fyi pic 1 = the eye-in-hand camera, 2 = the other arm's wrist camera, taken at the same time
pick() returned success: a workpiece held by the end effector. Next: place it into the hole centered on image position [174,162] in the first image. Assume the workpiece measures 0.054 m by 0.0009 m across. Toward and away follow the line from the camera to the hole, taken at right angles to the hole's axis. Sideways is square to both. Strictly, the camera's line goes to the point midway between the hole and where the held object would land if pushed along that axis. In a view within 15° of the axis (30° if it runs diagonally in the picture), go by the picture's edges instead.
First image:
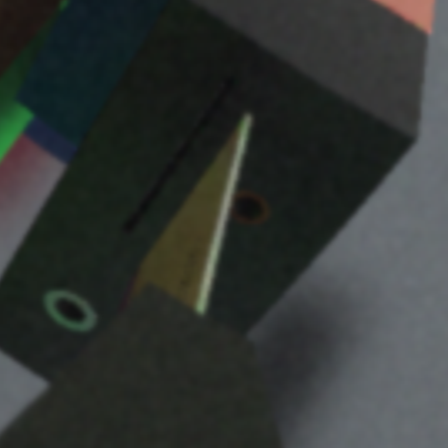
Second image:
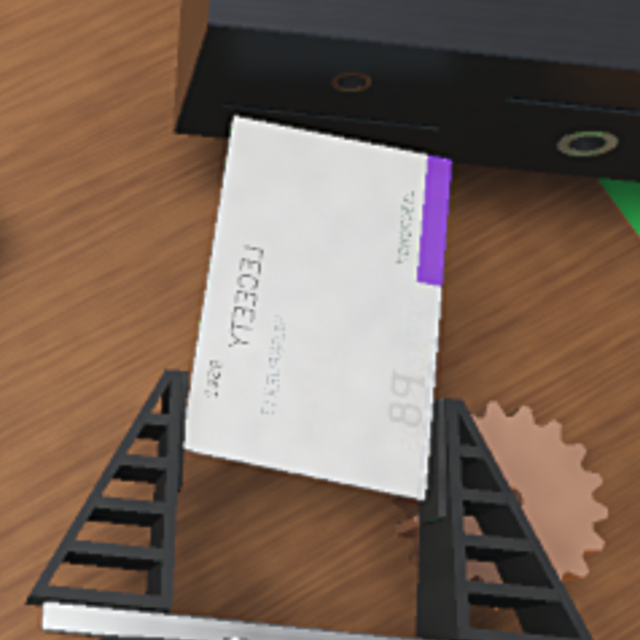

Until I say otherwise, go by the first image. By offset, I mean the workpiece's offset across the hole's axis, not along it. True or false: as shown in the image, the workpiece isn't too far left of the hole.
True
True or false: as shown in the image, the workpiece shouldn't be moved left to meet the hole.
False
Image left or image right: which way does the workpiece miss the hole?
Image right
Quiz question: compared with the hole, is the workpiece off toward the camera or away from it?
Away from it
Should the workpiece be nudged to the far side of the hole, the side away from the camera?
No
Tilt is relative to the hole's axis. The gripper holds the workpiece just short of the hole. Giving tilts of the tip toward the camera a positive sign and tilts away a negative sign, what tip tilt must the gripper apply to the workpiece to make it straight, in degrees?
+5.8°
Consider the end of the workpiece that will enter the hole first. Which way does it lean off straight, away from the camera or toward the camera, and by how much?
Away from the camera, 5.8°
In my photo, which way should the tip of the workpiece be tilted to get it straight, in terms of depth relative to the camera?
Toward the camera
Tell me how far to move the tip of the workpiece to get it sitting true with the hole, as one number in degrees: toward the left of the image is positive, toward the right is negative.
-4.6°
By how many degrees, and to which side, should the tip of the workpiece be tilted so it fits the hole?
4.6° to the right
